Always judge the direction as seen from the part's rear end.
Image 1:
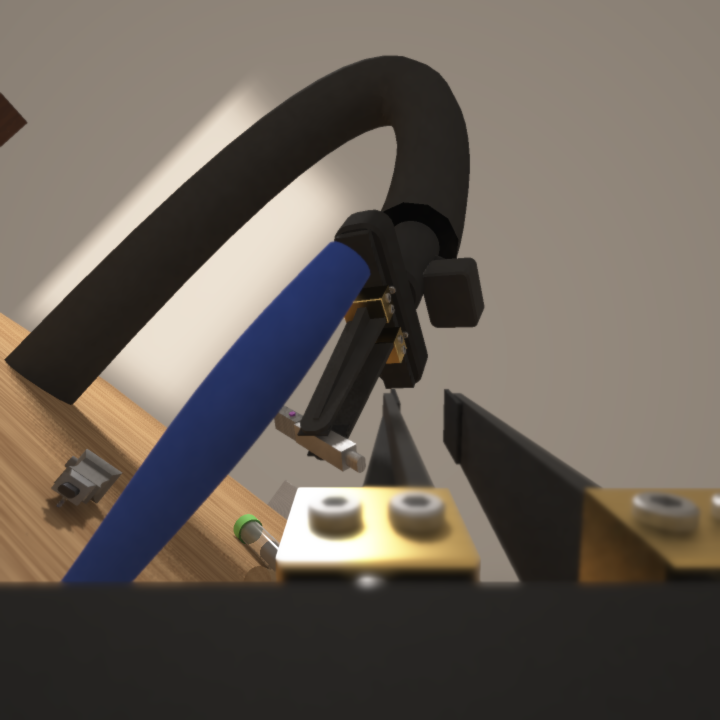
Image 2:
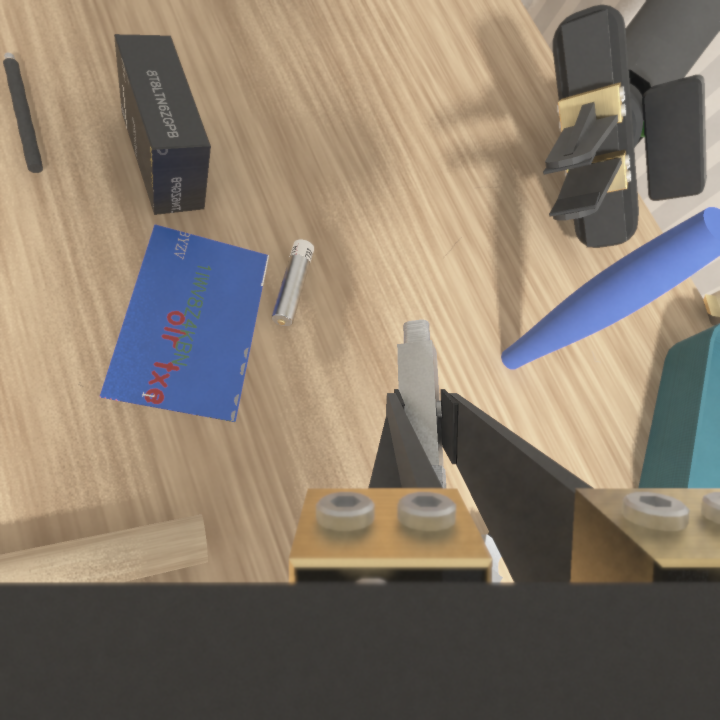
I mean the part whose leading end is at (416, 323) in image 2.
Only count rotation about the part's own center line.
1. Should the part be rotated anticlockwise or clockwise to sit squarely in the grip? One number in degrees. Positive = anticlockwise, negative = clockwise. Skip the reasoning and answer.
-17

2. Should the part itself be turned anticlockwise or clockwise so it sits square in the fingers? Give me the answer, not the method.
Clockwise
